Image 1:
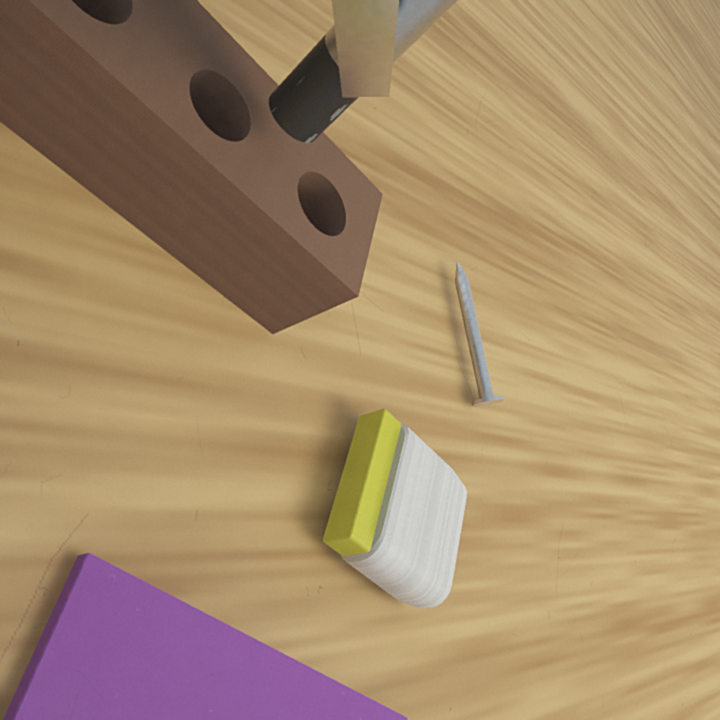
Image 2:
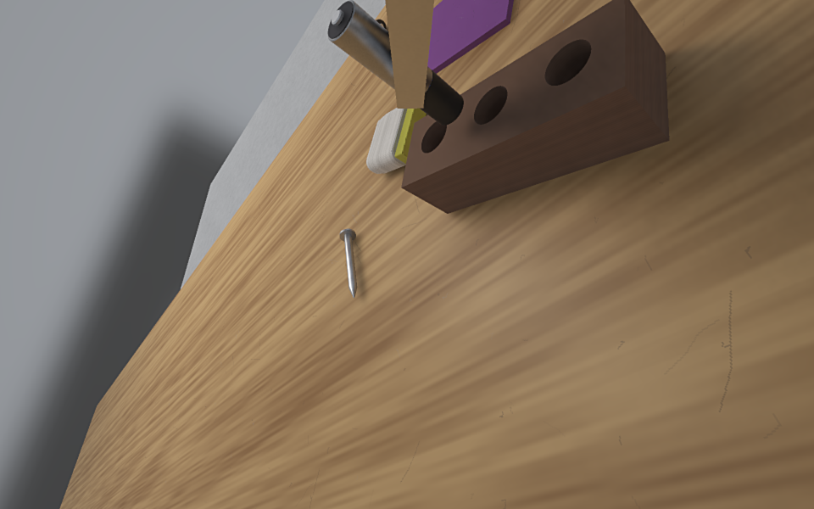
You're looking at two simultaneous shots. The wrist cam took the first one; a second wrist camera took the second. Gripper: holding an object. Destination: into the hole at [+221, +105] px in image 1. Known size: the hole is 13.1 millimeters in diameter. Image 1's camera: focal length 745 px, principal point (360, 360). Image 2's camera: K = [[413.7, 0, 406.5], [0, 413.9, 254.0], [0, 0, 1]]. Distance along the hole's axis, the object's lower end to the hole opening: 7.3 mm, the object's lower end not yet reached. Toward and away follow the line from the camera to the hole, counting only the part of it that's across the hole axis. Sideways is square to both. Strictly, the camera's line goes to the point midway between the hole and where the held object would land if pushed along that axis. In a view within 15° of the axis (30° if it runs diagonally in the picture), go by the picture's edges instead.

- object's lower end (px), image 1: (292, 118)
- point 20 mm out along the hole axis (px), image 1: (303, 42)
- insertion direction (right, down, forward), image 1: [-0.74, 0.28, 0.61]
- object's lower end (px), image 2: (450, 110)
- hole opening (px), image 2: (490, 105)
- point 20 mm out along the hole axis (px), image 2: (444, 66)
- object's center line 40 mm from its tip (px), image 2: (352, 30)
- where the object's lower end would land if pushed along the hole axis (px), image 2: (466, 122)
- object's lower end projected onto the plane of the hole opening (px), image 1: (263, 138)

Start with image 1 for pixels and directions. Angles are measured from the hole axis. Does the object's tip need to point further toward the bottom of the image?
No

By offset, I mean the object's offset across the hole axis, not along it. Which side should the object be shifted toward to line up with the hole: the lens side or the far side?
the lens side

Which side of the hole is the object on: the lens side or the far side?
the far side

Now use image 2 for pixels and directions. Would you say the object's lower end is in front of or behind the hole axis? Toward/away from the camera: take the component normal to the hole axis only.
behind

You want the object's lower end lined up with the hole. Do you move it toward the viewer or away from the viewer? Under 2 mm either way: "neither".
toward
